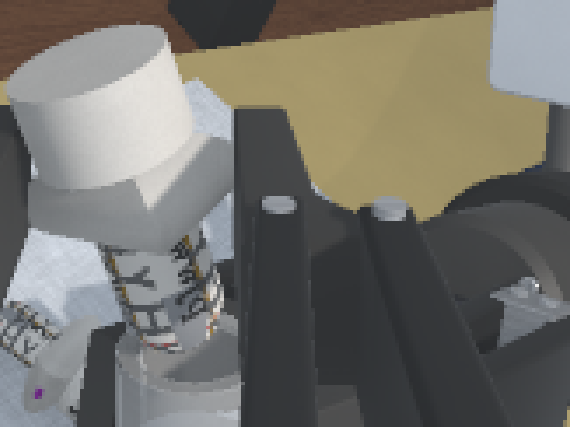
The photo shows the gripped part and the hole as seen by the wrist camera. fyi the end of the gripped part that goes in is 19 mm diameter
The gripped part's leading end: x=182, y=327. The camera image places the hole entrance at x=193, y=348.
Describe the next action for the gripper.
Tilt the gripped part's rear end 17 degrees right and 5 degrees farther from the camera, pivoting on its tip. Shift the gripped part 2.1 mm right. Then push it straight in.
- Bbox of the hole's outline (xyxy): [140, 320, 246, 379]
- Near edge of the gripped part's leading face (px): x=182, y=351
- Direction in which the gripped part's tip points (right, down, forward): [0.29, 0.90, 0.32]
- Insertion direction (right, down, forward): [0.00, 0.97, 0.25]
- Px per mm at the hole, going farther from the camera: 3.0
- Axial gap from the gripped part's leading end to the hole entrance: 4.4 mm
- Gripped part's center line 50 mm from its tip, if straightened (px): x=182, y=71
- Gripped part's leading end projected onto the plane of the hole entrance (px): x=182, y=348
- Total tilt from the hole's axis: 18 degrees
